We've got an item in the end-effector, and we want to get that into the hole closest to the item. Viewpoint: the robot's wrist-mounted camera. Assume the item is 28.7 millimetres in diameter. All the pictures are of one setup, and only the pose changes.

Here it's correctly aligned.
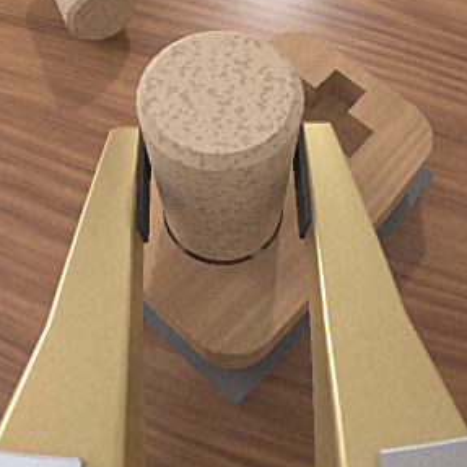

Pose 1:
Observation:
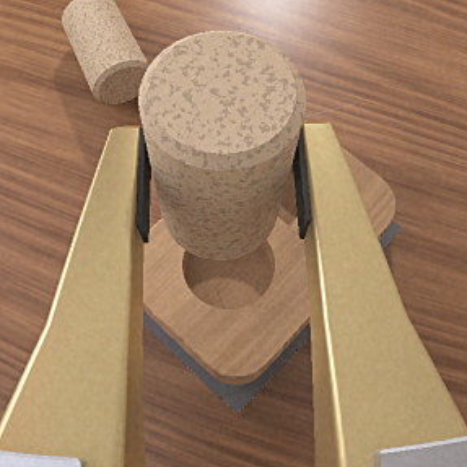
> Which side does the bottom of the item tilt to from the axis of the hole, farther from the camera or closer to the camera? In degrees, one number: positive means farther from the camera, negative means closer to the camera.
0.1

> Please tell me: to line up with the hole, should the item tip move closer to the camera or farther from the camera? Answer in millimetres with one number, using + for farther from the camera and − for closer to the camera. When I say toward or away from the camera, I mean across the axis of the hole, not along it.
-0.8

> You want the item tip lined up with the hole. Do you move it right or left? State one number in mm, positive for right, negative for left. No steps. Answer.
2.1

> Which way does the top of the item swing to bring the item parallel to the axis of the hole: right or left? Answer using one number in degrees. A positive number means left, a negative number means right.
1.4
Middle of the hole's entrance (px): (228, 264)
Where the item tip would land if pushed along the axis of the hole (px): (222, 261)
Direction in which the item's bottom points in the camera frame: [-0.01, 0.49, 0.87]

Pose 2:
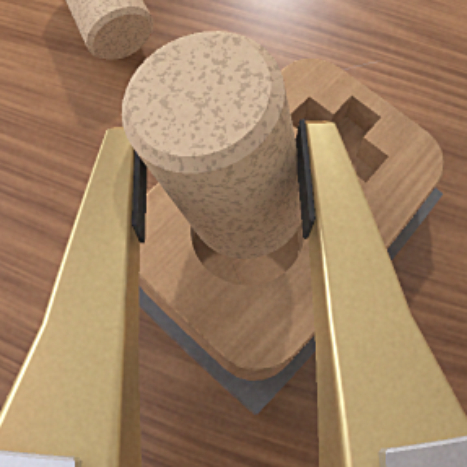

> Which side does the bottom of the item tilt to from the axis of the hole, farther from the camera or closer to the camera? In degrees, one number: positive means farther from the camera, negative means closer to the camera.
1.5

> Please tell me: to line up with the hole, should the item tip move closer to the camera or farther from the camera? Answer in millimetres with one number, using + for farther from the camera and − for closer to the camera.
-2.6

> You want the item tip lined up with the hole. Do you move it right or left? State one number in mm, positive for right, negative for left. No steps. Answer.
0.2

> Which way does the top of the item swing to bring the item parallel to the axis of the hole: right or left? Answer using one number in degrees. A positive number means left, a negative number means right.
-11.0
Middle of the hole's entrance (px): (247, 230)
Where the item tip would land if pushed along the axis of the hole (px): (247, 221)
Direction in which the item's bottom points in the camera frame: [0.21, 0.48, 0.85]

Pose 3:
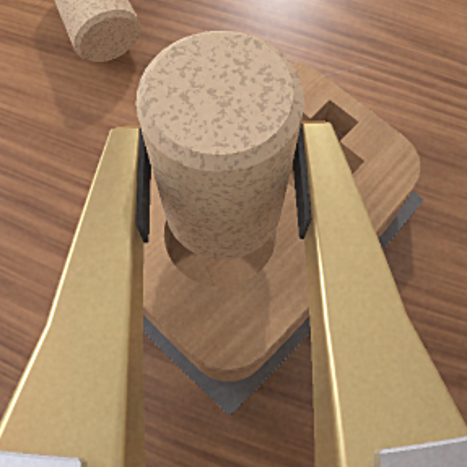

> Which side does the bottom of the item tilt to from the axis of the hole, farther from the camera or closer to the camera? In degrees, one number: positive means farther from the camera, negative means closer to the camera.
0.7

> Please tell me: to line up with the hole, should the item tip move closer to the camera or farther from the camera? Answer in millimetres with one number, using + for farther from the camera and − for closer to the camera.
-2.4

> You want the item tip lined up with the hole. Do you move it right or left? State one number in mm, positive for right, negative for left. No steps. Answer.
-1.0

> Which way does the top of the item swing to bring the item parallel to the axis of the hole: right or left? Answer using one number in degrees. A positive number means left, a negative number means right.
0.0
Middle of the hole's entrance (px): (220, 232)
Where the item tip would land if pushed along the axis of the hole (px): (223, 223)
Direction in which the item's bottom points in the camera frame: [0.02, 0.49, 0.87]

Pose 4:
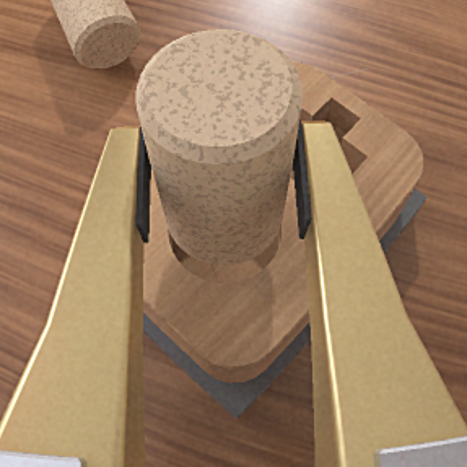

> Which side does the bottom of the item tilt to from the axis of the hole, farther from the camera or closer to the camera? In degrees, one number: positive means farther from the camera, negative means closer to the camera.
-0.1

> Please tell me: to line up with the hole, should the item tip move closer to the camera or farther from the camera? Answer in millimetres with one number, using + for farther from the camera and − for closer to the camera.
0.1

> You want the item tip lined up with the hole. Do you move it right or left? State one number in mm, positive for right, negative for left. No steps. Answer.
0.0

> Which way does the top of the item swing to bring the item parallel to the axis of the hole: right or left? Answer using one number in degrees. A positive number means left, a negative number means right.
-0.4
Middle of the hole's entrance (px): (224, 228)
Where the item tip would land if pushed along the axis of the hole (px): (224, 229)
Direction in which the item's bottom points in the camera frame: [0.03, 0.53, 0.85]
